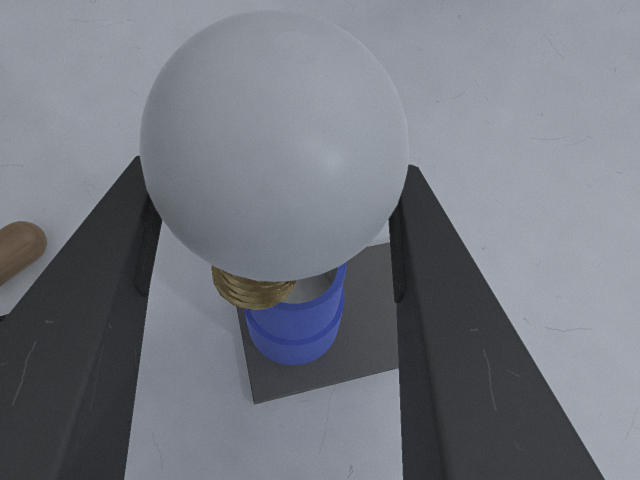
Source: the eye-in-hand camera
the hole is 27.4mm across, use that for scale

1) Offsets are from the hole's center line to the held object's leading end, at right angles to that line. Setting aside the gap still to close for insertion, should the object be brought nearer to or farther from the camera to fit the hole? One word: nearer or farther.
farther
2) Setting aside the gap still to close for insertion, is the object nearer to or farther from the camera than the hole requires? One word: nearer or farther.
nearer
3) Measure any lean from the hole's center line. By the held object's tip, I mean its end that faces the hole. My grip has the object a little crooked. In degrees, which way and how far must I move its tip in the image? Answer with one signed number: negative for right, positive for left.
-8°
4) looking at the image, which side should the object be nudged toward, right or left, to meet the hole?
right
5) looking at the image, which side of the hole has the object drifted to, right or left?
left
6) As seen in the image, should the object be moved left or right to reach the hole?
Right
